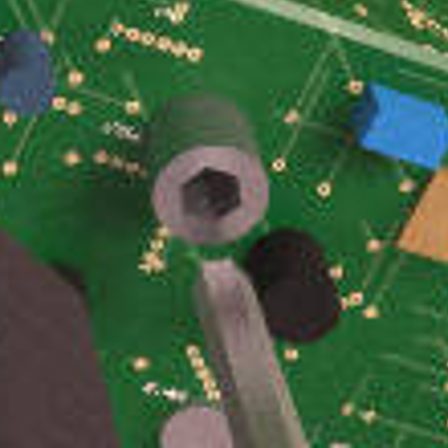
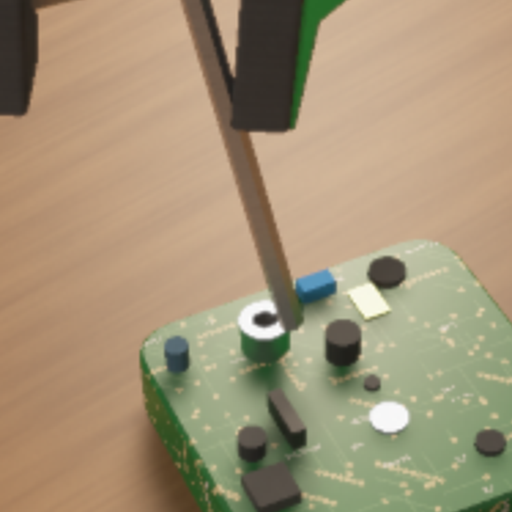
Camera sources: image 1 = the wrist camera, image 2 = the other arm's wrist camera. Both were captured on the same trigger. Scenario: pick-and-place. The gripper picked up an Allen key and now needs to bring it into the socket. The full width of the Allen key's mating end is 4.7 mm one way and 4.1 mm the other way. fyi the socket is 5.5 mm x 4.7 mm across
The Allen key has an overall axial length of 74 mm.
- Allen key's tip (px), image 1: (220, 284)
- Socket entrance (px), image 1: (211, 195)
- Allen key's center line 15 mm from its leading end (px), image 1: (252, 387)
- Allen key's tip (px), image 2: (292, 325)
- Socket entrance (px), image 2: (264, 319)
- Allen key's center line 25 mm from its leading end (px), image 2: (258, 210)
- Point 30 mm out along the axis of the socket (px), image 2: (261, 192)
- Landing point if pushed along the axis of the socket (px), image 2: (292, 334)
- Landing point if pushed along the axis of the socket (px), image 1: (214, 263)
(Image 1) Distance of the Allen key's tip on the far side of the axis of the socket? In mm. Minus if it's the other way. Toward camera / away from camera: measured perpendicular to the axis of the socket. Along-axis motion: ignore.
6
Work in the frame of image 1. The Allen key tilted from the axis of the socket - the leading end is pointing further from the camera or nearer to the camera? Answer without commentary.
Further
